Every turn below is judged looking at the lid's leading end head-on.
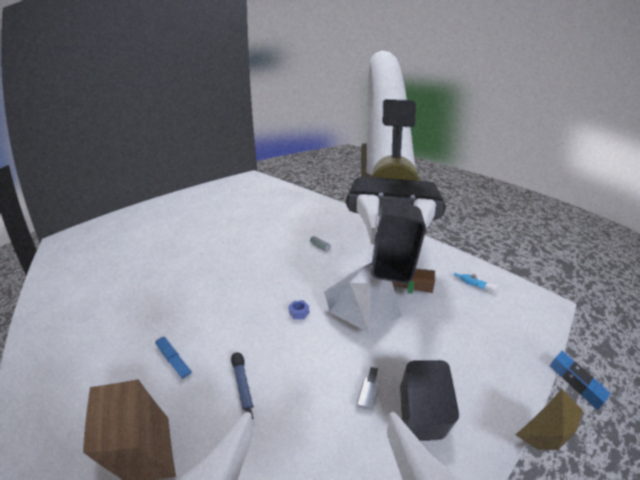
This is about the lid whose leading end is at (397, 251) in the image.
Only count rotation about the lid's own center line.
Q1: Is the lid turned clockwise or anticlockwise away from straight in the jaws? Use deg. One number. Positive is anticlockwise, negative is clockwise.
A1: -5
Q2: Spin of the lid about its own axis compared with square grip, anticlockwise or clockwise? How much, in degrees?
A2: 5° clockwise
